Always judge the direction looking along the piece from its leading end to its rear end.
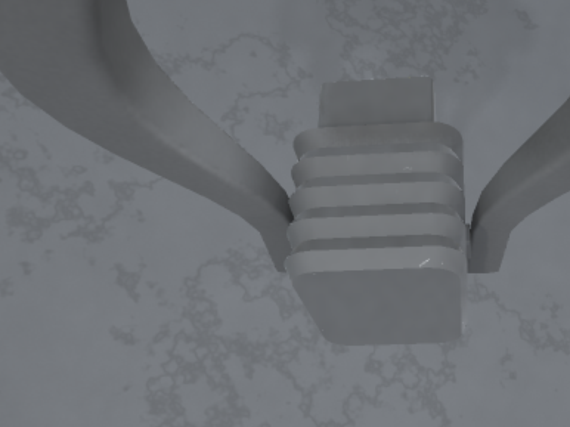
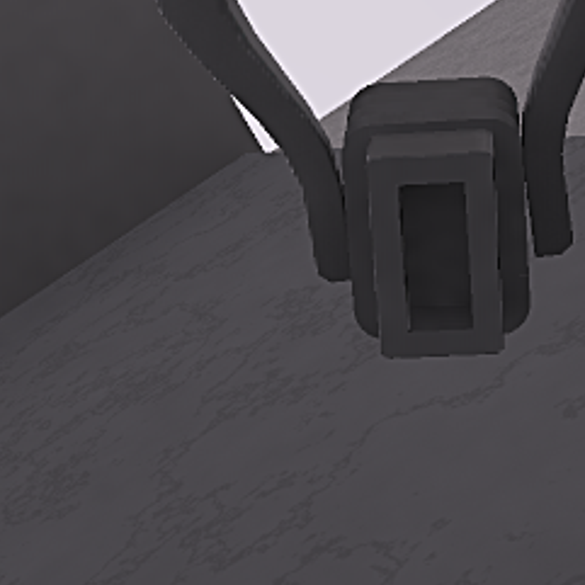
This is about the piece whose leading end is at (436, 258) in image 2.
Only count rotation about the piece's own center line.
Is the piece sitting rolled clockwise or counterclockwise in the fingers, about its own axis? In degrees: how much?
5° clockwise
